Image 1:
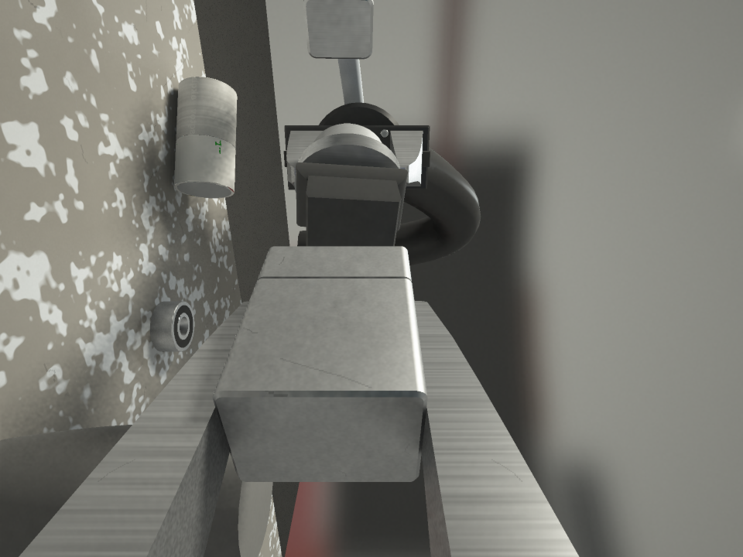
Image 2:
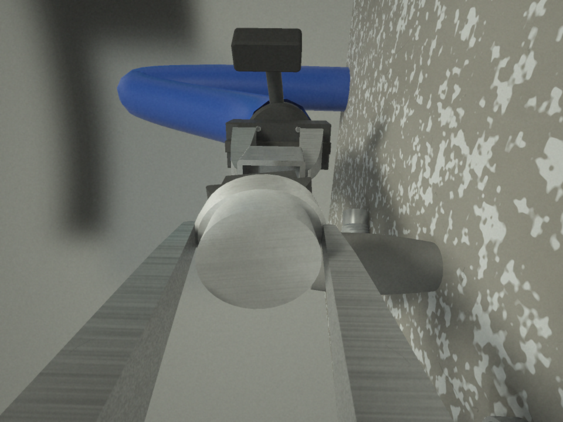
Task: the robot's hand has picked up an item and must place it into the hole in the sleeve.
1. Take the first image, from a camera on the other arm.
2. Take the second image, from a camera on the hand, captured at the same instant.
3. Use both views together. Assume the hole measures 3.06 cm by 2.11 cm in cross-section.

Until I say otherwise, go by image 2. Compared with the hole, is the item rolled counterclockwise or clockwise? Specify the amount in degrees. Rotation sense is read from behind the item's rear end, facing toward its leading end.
Counterclockwise, 5 degrees
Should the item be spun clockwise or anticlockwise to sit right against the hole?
clockwise
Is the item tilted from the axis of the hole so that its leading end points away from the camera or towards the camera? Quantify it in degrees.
Away, 2 degrees
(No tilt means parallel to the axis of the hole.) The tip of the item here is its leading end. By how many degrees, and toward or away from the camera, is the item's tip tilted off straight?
2 degrees, away from the camera.
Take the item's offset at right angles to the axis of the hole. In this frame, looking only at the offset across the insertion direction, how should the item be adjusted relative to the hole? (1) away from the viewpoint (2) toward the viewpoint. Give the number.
1
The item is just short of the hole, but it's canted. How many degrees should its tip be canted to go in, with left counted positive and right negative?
-3°
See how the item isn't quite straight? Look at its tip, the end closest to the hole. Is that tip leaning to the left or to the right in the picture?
Left
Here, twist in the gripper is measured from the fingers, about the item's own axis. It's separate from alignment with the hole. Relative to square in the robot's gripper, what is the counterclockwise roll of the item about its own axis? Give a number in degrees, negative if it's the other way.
5
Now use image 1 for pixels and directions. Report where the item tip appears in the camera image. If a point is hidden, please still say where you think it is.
(352, 227)
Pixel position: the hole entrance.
(339, 288)
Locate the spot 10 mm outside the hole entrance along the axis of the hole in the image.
(341, 268)
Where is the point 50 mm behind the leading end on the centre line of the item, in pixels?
(349, 169)
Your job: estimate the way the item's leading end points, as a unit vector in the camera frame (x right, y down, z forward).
[0.06, 0.59, -0.81]
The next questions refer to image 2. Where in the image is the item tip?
(262, 194)
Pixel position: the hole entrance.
(271, 185)
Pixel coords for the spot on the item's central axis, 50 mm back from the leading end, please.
(260, 239)
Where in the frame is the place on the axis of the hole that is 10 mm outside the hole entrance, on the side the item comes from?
(270, 190)
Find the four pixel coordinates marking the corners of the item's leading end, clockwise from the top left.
(228, 176), (292, 170), (295, 212), (233, 217)
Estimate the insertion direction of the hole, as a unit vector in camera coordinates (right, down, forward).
[0.02, -0.35, 0.94]
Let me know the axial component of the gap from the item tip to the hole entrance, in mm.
29 mm
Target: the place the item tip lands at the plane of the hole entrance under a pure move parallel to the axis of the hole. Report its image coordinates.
(266, 178)
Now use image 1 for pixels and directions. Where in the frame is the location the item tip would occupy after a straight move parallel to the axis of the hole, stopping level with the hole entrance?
(348, 277)
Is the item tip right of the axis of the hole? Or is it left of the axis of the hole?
Right
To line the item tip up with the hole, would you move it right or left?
Left
